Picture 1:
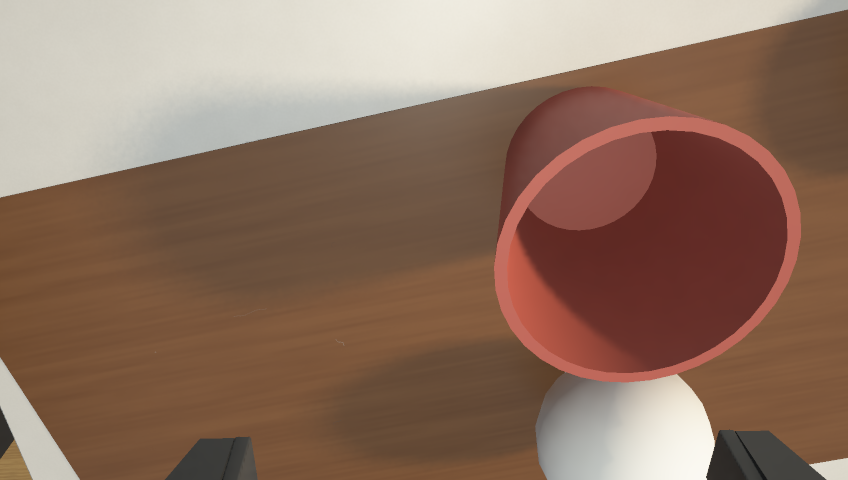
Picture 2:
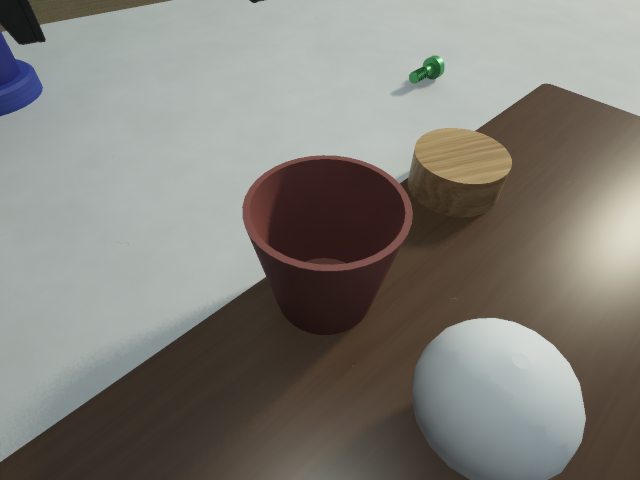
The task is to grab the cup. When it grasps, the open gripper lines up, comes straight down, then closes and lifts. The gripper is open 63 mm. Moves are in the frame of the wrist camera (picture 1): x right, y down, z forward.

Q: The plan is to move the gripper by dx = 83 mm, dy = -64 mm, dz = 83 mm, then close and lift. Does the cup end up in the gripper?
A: No
